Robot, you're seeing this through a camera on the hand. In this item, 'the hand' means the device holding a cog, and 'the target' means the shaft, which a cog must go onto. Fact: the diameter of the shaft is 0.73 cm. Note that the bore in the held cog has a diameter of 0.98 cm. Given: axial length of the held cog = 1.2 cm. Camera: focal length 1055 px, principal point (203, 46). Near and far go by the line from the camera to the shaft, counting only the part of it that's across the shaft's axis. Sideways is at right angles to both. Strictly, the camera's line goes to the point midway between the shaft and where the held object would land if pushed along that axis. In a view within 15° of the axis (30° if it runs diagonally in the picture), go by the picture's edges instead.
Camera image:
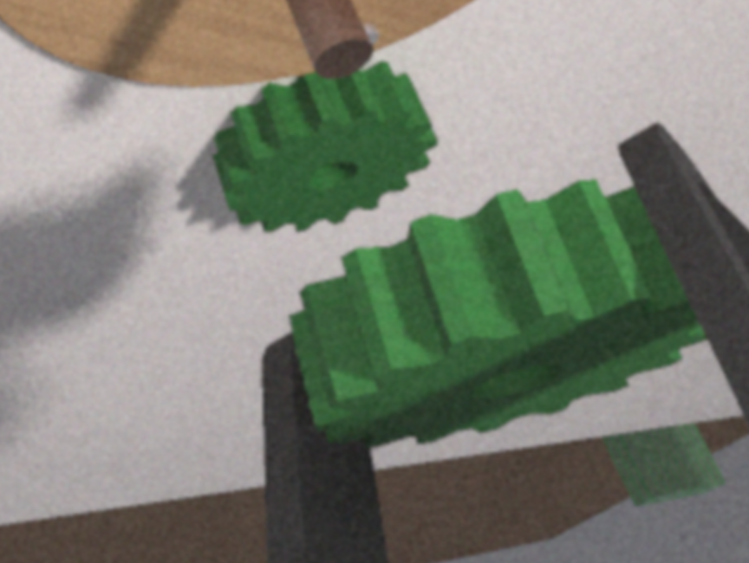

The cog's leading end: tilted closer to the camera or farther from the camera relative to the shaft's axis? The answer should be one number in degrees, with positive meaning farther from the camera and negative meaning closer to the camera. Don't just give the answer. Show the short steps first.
If it were straight, the cog would be seen about 70° from end-on
It's seen about 72° from end-on
Its tail end leans 72 - 70 = 2° farther from the camera, so its leading end points closer to the camera
Final answer: -2
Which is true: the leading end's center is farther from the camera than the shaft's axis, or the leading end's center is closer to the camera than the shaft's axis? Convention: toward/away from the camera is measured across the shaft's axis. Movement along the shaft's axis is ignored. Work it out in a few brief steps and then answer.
Leading end at (477, 274), shaft at (344, 59)
Gap along the axis ≈ 25.8 mm
Pushed straight on, it lands at (392, 88)
Its miss has a component of 45.6 px farther from the camera
Scale that way ≈ 4.35 px/mm
Offset = 45.6 / 4.35 = 10.5 mm
Final answer: Farther
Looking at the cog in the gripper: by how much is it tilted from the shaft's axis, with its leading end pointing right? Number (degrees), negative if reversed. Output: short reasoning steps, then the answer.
Leading end at (477, 274)
10 mm back along its center line: (510, 364)
If it were straight, that would be at (517, 360)
The difference has a component of 7.5 px left
At about 9.73 px/mm, that's 7.5 / 9.73 = 0.8 mm
Its tail end leans asin(0.8 / 10) = 5° that way, so its leading end points right
Final answer: +5
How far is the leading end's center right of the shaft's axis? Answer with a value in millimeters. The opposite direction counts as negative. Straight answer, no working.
+3.8
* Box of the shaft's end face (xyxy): [314, 39, 373, 78]
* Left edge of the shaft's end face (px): (315, 72)
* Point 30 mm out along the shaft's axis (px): (445, 293)
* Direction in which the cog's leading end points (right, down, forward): [-0.20, -0.81, 0.55]
